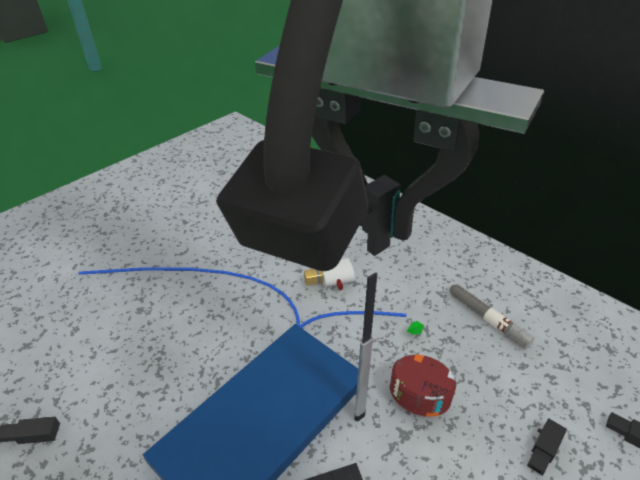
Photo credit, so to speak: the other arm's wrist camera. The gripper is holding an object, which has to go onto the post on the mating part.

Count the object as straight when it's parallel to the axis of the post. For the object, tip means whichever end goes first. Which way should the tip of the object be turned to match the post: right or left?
Left

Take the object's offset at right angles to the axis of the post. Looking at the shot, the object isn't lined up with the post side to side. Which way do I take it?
Left

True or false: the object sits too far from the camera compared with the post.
False

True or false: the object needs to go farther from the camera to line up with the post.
True

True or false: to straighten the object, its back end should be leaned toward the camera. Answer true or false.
false

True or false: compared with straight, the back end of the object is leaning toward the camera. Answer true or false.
true

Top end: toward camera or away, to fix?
away

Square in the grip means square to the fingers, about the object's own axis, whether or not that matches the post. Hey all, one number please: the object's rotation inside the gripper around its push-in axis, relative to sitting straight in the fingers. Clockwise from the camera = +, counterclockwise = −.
20.4°

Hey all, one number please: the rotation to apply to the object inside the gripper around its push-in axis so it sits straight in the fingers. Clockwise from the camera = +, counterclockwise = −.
-20.4°

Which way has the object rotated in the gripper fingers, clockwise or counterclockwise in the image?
Clockwise
